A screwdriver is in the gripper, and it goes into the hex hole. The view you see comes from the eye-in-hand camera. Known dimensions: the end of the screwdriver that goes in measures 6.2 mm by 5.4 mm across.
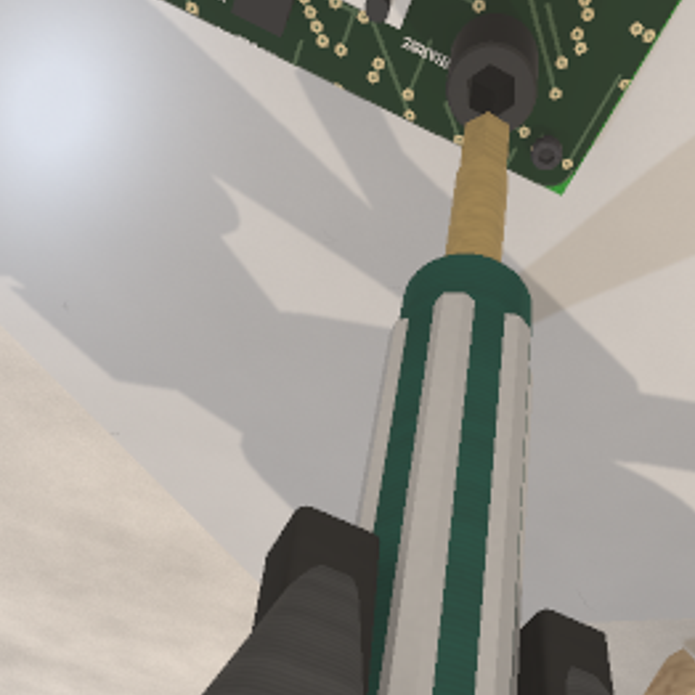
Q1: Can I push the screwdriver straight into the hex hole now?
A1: No. Roll the screwdriver 6° counterclockwise, as seen from its back end. Then slide it straight in.

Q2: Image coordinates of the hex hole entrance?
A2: (491, 92)

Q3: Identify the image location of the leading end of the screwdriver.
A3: (487, 135)

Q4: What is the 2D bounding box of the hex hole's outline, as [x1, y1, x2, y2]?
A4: [467, 65, 515, 118]

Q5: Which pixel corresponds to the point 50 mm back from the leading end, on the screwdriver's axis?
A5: (454, 425)

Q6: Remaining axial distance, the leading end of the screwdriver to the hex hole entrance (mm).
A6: 11 mm

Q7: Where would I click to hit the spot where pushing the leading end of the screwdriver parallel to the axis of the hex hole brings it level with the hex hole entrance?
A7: (491, 92)

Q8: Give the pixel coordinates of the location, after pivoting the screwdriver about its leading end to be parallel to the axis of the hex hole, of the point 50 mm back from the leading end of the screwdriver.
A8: (461, 414)

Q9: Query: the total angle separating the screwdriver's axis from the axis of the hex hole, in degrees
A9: 2°
